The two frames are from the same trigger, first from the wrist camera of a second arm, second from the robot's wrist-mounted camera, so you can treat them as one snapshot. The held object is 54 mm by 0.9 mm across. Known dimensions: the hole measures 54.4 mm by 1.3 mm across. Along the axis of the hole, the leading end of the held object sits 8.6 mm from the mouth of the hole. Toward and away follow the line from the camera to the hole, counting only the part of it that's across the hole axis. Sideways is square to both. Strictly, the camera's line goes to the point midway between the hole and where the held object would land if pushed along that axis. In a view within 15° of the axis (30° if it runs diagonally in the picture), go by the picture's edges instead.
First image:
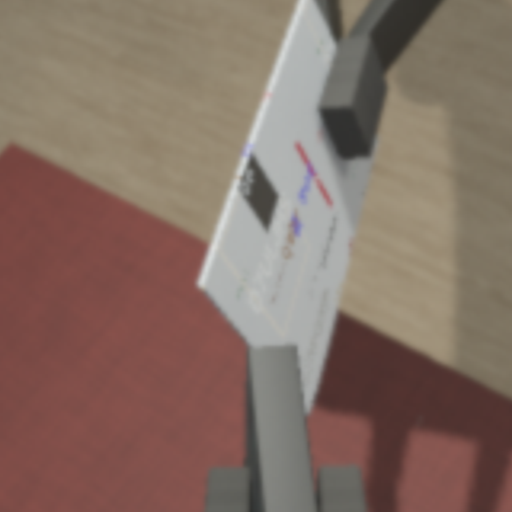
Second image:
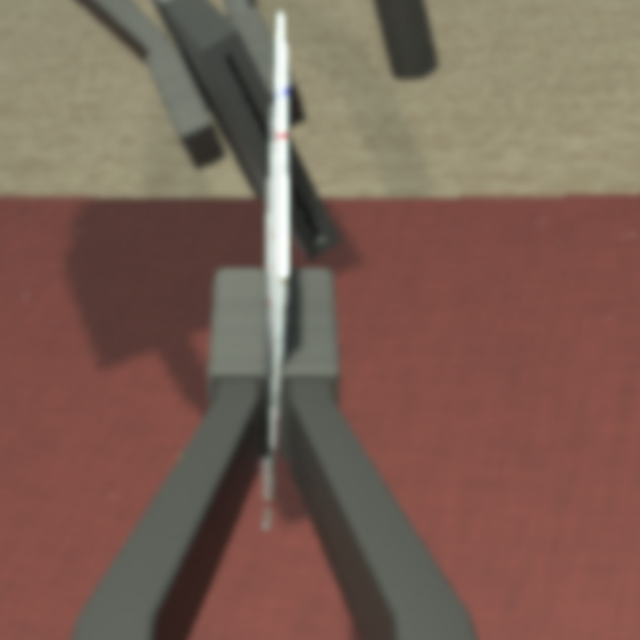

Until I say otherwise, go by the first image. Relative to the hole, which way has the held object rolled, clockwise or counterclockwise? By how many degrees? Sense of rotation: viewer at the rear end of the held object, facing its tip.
clockwise, 26°
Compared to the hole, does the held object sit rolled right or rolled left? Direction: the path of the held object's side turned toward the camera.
left
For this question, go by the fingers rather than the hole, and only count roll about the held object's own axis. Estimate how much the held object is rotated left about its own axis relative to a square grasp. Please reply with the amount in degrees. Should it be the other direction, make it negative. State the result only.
3
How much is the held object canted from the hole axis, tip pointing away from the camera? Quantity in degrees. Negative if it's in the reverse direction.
1
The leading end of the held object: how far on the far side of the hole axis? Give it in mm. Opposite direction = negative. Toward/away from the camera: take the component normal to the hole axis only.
-10.6
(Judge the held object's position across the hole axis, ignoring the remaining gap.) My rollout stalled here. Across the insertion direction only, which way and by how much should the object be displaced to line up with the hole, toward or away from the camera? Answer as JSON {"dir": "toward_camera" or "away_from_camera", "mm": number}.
{"dir": "away_from_camera", "mm": 10.6}
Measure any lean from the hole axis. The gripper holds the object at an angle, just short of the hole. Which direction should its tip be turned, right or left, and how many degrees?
Right, 20 degrees
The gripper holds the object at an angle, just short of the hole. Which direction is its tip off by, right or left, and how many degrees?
Left, 20 degrees
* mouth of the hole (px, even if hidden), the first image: (266, 417)
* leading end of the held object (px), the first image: (259, 358)
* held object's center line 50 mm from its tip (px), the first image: (314, 173)
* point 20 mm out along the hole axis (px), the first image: (258, 336)
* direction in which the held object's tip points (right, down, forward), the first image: [-0.24, 0.83, -0.50]
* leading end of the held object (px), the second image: (274, 129)
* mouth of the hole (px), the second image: (276, 153)
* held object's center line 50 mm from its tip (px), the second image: (274, 271)
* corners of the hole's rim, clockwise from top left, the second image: (227, 61), (232, 58), (320, 235), (316, 238)
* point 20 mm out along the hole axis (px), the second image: (308, 192)
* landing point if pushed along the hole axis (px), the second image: (261, 114)
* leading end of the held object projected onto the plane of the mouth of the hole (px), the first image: (263, 396)
